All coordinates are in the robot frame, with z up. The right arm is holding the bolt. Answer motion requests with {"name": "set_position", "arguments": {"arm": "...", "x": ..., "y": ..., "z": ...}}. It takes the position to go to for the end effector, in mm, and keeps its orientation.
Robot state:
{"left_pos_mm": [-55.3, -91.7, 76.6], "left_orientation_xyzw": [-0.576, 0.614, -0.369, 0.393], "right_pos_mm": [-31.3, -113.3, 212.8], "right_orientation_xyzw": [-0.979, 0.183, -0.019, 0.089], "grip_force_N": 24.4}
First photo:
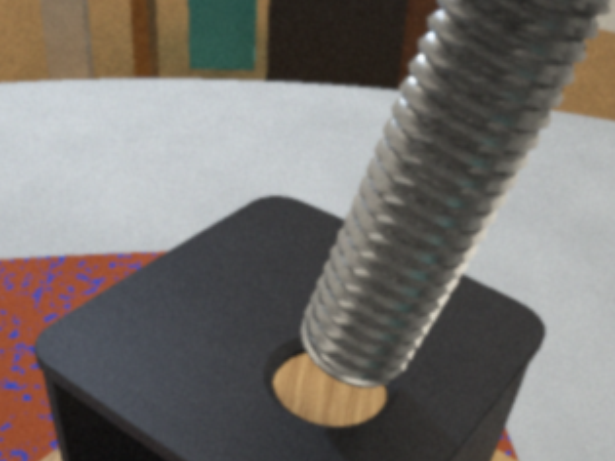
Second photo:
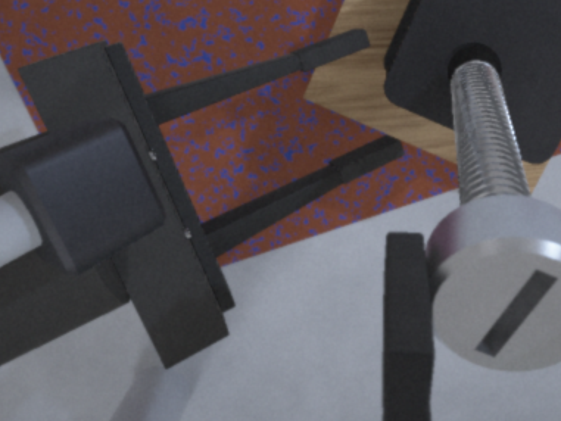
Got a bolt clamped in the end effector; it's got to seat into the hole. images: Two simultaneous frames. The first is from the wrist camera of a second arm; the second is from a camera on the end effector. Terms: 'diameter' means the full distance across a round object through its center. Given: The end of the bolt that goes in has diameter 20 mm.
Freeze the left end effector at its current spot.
{"name": "set_position", "arguments": {"arm": "left", "x": -55.3, "y": -91.7, "z": 76.6}}
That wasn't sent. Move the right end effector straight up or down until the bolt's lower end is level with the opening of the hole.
{"name": "set_position", "arguments": {"arm": "right", "x": -31.3, "y": -113.3, "z": 204.0}}
